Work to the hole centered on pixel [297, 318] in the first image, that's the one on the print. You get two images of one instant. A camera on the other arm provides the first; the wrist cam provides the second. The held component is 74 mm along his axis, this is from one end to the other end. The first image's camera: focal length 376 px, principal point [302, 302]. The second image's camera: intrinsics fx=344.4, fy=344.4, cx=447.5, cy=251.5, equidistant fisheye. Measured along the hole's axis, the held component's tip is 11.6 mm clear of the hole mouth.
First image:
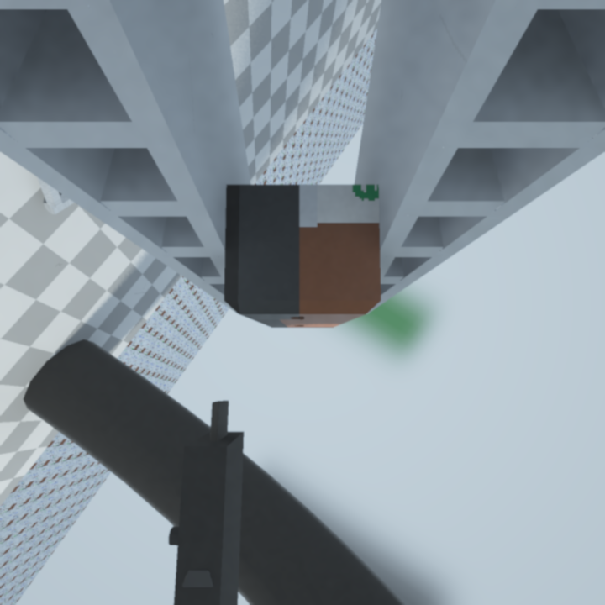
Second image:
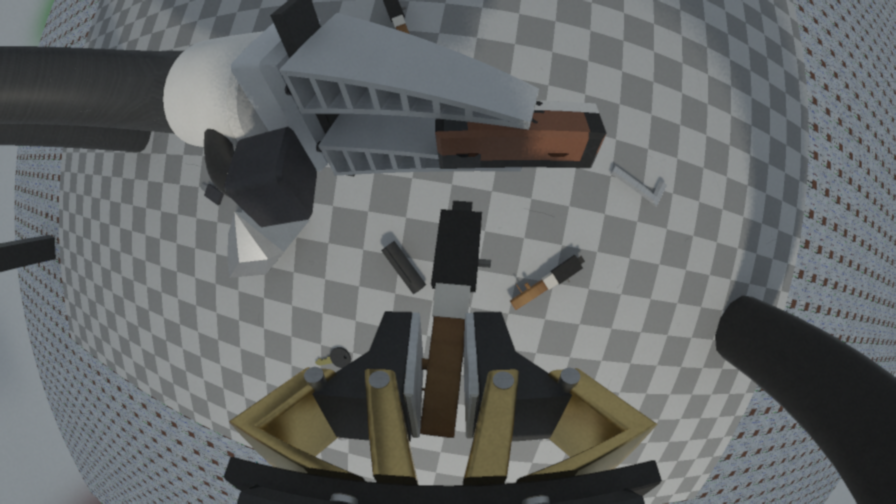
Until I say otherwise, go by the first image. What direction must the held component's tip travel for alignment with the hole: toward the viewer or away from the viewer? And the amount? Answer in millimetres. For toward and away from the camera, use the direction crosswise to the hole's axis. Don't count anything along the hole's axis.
away, 0.8 mm
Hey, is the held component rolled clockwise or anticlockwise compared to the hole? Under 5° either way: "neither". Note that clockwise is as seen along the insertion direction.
neither
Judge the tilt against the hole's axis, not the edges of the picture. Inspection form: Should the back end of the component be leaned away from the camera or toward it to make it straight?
The back end should be leaned 6° away from the camera.
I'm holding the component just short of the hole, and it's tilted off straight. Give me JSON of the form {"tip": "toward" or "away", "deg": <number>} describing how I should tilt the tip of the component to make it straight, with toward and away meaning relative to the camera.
{"tip": "toward", "deg": 6}
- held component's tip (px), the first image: [219, 401]
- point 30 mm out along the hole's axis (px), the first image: [297, 535]
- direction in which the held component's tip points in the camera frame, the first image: [0.01, -0.98, 0.21]
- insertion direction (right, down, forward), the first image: [0.00, -1.00, 0.10]
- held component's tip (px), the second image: [462, 201]
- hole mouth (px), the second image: [467, 155]
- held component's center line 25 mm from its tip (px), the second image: [455, 271]
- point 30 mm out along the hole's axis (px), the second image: [470, 236]
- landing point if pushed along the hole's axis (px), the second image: [462, 174]
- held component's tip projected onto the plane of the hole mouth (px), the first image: [221, 317]
